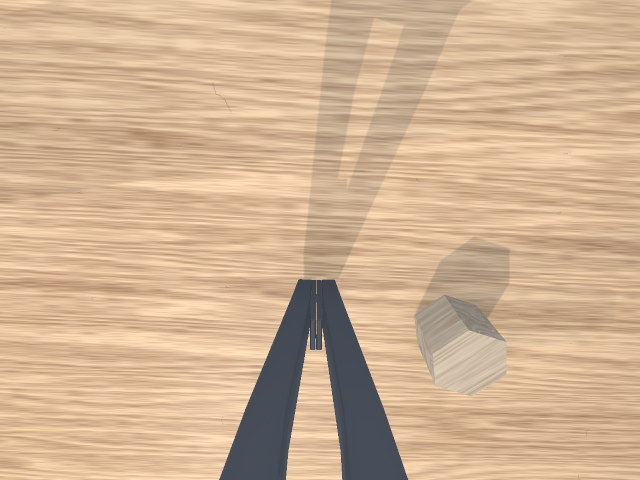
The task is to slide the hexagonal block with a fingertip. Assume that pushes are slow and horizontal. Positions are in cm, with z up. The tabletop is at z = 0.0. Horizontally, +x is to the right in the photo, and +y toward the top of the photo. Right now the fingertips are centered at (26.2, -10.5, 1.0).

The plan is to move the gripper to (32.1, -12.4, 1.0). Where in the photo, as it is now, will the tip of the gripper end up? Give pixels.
(428, 324)

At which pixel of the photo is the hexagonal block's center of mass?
(457, 343)

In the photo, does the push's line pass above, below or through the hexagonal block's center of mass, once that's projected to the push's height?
Through it

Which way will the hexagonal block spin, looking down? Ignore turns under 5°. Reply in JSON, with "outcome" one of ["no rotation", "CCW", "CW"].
{"outcome": "no rotation"}

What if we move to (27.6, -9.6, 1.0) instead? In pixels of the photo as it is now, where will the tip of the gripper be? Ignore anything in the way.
(344, 276)

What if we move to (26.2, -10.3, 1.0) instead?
(316, 288)

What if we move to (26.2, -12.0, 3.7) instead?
(316, 349)

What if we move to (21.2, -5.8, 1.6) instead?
(204, 206)
